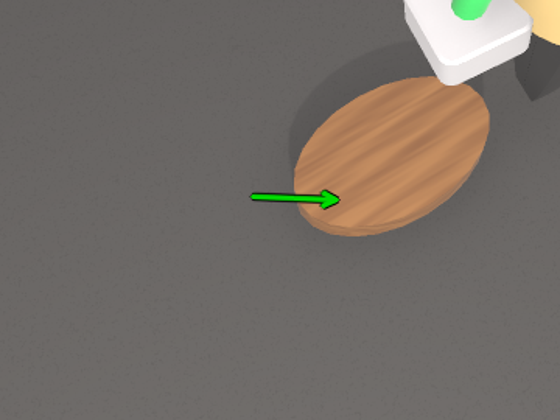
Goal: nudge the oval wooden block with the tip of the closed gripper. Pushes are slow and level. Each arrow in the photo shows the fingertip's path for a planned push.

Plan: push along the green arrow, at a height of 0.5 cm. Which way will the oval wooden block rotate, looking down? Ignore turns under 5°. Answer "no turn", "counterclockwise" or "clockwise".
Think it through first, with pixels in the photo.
The push goes from (253, 196) to (336, 199).
In the photo, it goes mostly right.
The center of mass is at (392, 155).
The push's line passes below the center of mass.
Pushing right, below the center of mass, turns it counterclockwise.
Answer: counterclockwise
